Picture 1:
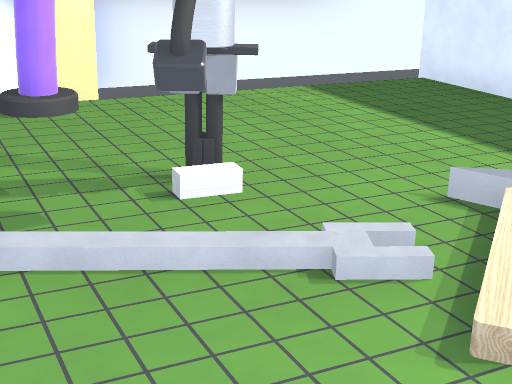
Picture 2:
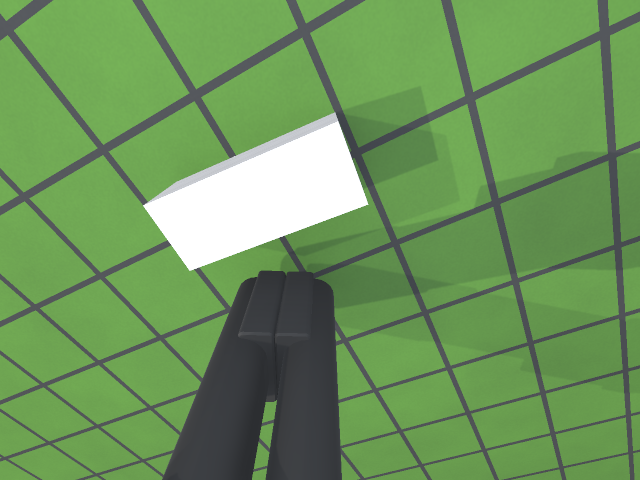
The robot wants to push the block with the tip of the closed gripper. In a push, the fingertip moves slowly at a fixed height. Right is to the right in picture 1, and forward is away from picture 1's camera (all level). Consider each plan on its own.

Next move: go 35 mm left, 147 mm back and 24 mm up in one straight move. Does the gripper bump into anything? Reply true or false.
true

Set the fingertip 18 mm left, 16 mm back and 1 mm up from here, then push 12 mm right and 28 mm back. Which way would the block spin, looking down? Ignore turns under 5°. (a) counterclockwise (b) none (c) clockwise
a
